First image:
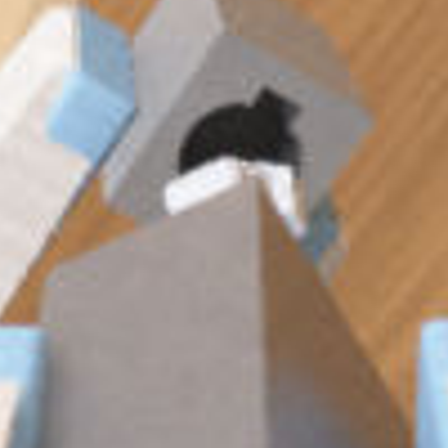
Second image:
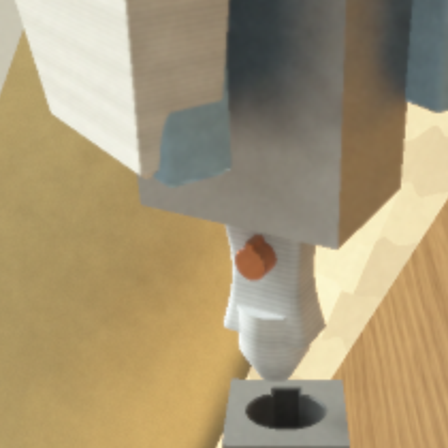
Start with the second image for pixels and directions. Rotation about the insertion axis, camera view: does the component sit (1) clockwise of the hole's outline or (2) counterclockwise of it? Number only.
1
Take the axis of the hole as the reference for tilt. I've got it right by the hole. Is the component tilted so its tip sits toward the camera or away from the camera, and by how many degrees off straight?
Tip away from the camera, 10.2°
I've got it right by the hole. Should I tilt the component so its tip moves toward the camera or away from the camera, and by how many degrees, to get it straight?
Tip toward the camera, 10.2°
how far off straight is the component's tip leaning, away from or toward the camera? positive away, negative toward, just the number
+10.2°
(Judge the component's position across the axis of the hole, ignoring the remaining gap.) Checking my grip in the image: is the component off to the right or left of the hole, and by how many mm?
Left, 1 mm
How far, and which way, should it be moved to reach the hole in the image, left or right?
1 mm right
